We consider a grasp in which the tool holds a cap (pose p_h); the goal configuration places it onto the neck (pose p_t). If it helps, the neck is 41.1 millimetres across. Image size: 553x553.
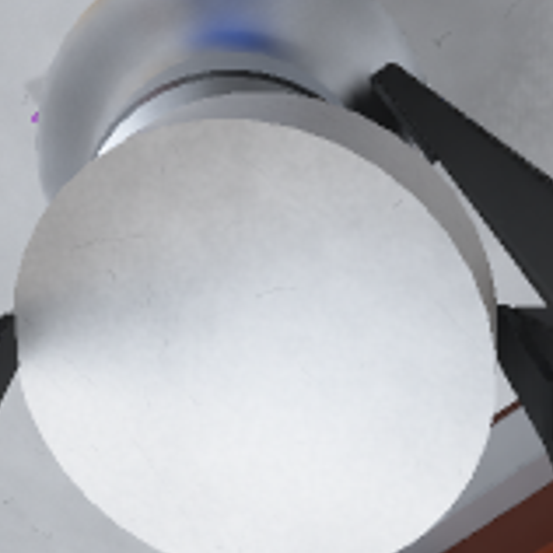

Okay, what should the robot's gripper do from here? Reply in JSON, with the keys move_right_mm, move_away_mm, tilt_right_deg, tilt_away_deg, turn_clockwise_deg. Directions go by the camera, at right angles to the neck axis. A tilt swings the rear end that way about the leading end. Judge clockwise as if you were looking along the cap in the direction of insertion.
{"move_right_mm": -4.2, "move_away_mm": 0.1, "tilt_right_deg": 14, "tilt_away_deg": -2, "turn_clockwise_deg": 0}
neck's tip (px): [231, 225]
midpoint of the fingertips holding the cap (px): [254, 335]
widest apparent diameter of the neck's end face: 299 px
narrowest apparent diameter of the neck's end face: 285 px
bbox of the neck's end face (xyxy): [82, 77, 381, 364]
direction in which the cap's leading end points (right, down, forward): [0.27, -0.22, 0.94]
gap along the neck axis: 29.1 mm
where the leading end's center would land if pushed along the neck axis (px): [263, 224]
